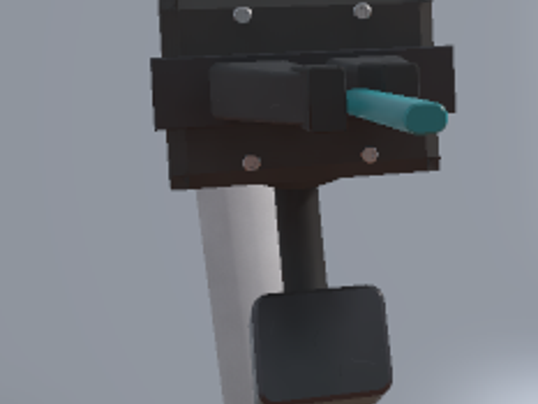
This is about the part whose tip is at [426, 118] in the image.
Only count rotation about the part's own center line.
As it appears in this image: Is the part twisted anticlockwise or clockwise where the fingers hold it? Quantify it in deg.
0°
